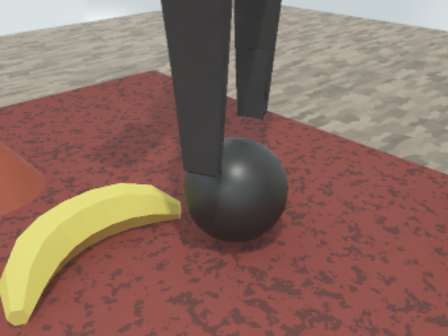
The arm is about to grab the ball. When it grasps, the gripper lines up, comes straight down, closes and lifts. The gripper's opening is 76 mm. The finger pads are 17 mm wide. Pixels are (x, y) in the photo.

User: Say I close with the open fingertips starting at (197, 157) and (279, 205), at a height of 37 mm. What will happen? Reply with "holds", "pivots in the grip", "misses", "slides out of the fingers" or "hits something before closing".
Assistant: holds
